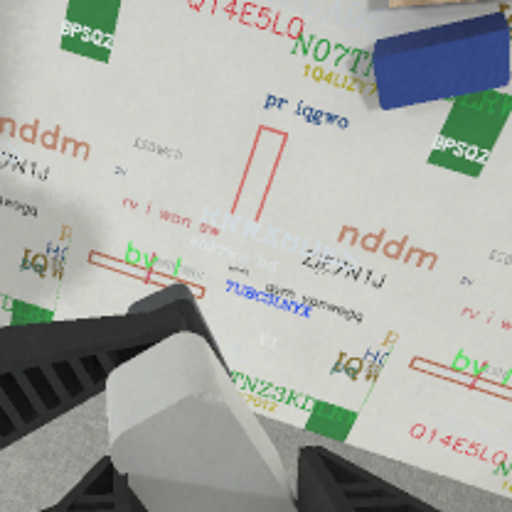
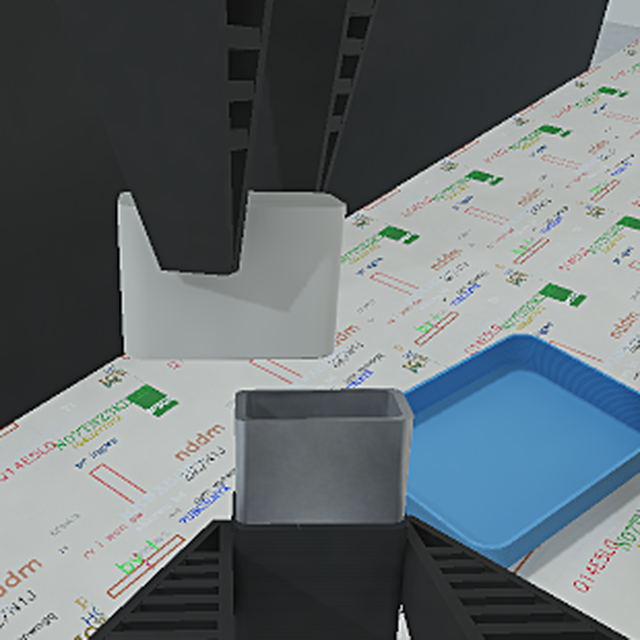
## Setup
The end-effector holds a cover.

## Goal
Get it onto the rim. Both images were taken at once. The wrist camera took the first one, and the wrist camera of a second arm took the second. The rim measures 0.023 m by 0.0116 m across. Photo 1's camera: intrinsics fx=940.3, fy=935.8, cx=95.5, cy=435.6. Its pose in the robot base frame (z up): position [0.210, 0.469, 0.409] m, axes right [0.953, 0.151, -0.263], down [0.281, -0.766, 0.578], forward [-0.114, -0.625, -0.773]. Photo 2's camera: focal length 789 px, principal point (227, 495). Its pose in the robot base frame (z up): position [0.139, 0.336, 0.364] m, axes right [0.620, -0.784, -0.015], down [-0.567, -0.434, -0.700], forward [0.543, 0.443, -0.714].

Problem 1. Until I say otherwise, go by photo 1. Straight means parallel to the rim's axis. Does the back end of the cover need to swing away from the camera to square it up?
No
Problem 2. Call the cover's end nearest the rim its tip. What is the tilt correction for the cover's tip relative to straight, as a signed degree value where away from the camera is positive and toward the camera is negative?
+2°
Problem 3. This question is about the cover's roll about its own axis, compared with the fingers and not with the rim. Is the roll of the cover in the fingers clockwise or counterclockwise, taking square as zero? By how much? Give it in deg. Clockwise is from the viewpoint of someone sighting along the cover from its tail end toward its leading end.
counterclockwise, 30°
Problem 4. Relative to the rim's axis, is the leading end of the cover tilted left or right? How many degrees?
left, 1°
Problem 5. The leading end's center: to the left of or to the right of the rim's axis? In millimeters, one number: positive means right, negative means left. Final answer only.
-0.5
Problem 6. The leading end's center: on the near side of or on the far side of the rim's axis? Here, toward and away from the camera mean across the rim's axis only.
near side
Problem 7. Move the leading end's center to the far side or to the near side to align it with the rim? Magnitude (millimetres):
far side, 12.6 mm
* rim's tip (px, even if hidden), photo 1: (207, 471)
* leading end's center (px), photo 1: (194, 424)
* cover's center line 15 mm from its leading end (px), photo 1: (208, 481)
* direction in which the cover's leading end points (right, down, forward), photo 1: [-0.03, -0.49, 0.87]
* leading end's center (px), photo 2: (227, 342)
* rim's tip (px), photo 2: (321, 403)
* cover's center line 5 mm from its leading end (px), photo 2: (228, 304)
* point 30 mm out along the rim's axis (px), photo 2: (330, 160)
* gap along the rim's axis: 7.8 mm
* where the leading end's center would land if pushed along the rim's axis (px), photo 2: (228, 398)
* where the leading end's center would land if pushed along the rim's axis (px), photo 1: (188, 399)
